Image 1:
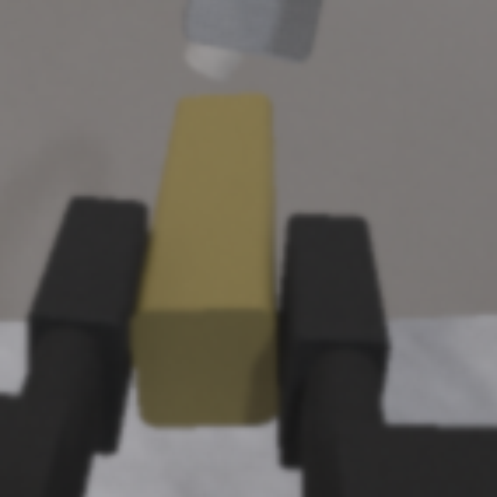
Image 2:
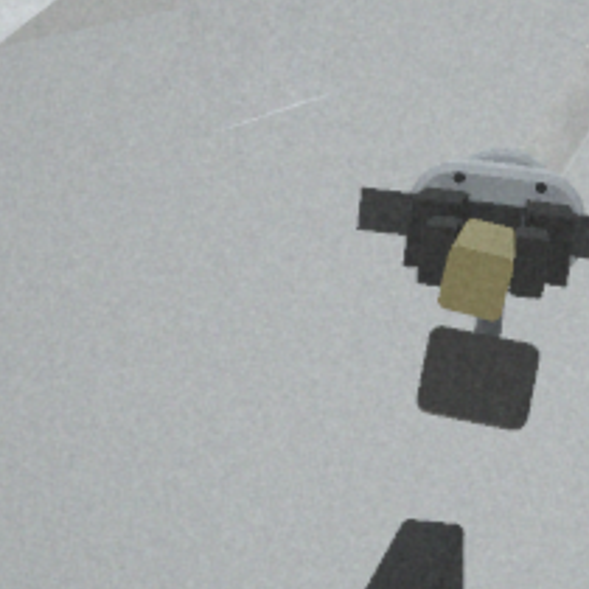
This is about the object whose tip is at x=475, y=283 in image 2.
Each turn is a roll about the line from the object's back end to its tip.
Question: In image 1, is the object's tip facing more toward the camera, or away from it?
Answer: Away
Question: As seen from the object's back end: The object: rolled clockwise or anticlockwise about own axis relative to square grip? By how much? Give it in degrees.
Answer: Anticlockwise, 7°
